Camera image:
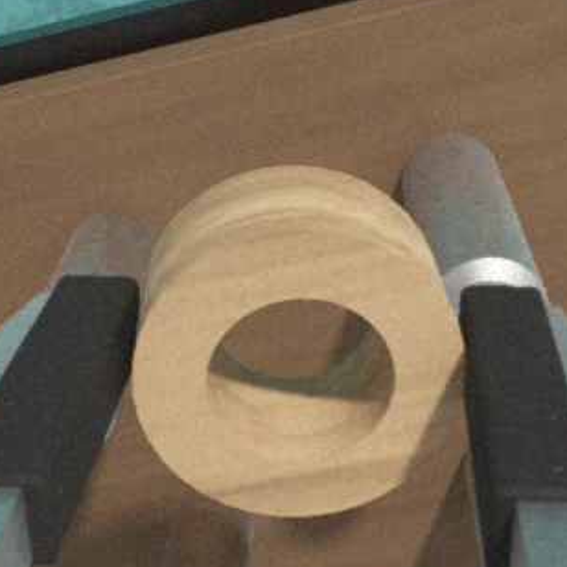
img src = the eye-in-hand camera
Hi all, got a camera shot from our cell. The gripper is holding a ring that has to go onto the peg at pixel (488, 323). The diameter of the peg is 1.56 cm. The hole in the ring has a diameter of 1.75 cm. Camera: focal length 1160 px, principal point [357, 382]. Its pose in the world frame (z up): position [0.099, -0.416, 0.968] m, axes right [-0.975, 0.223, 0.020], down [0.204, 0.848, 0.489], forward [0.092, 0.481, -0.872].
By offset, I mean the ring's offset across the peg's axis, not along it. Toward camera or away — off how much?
13.9 mm toward the camera.
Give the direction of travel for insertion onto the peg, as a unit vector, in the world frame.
[0.00, 0.00, -1.00]
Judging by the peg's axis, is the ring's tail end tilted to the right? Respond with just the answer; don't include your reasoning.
yes
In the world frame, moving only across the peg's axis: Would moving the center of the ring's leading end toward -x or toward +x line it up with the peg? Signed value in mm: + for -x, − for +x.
20.0
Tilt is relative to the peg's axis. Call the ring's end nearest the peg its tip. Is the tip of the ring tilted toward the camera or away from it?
toward
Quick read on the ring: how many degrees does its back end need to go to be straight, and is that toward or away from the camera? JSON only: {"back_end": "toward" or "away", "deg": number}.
{"back_end": "toward", "deg": 2}
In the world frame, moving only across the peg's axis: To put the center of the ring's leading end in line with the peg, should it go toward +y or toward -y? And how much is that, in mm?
+y, 16.0 mm
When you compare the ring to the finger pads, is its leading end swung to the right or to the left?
left
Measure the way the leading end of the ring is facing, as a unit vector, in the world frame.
[0.07, -0.05, -1.00]
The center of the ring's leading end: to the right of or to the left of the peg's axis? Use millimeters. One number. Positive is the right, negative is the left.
-21.6
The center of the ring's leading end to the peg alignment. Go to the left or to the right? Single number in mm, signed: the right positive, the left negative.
21.6
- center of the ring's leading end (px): [292, 305]
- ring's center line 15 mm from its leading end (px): [300, 379]
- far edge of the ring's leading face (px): [312, 427]
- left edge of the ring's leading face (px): [145, 328]
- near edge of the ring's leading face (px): [268, 166]
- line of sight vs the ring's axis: 27 deg
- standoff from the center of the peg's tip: 17.9 mm
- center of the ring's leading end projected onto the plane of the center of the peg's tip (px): [296, 239]
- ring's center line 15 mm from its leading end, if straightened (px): [287, 375]
